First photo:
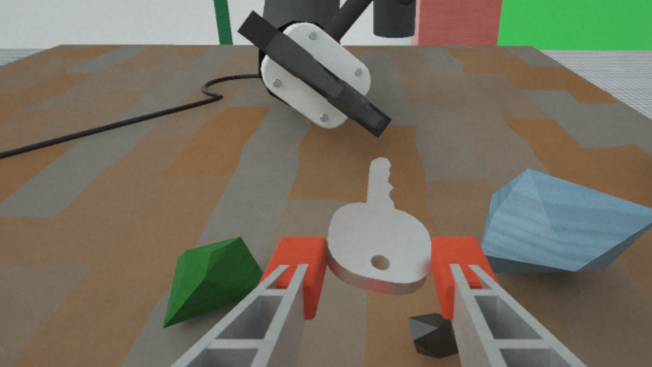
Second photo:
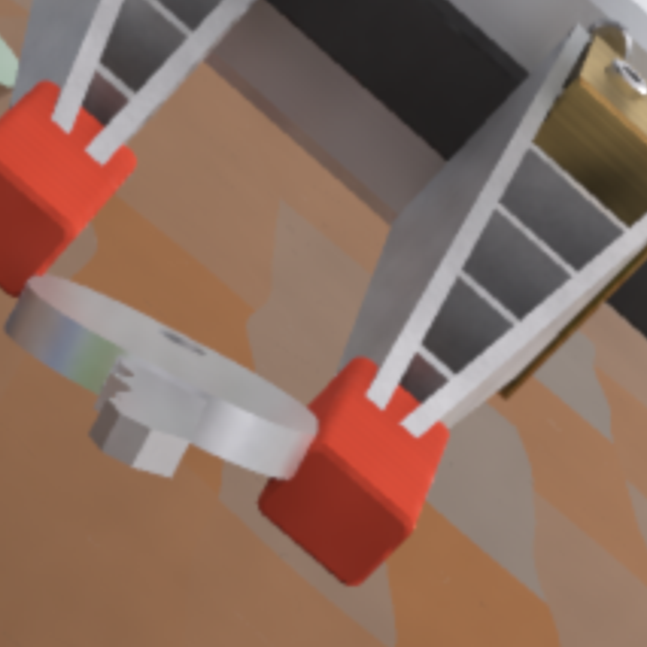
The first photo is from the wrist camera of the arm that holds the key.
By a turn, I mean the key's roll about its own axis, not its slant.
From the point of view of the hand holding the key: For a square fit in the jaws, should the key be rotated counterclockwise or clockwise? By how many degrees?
14° counterclockwise
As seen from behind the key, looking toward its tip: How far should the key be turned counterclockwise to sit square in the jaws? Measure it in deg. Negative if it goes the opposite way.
14
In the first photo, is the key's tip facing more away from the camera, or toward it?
away
